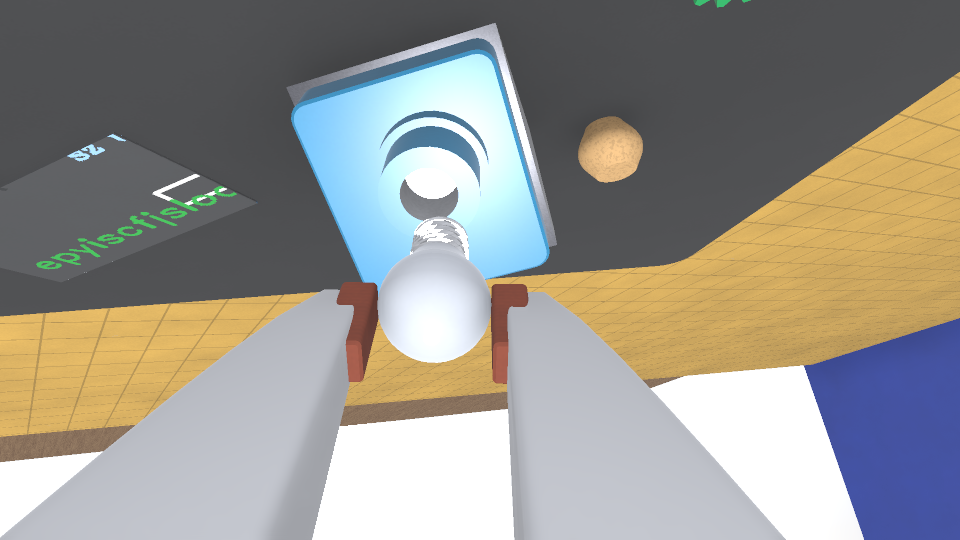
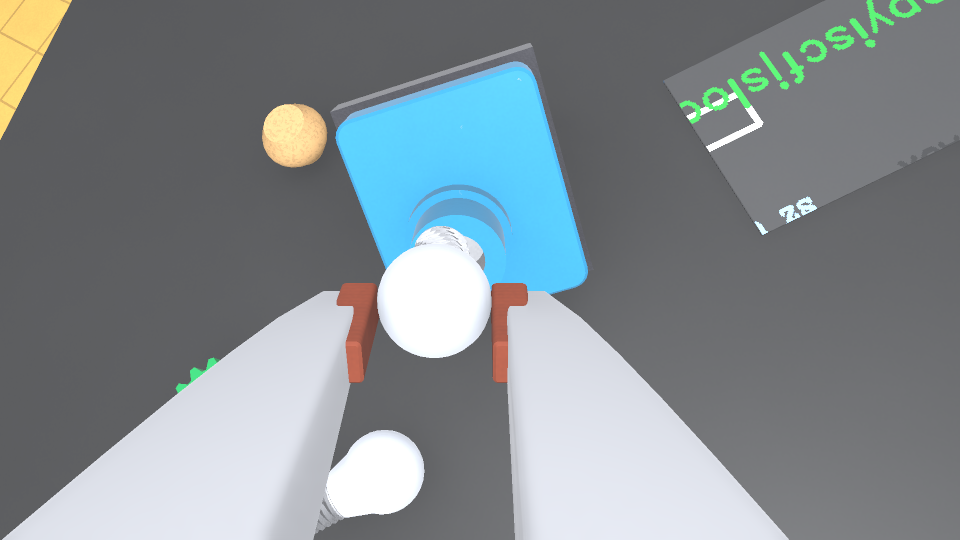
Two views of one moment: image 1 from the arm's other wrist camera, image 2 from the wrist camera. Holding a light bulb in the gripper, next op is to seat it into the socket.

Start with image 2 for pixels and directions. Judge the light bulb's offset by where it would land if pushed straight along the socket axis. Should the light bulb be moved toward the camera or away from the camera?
away from the camera
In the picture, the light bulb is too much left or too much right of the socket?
Too much left
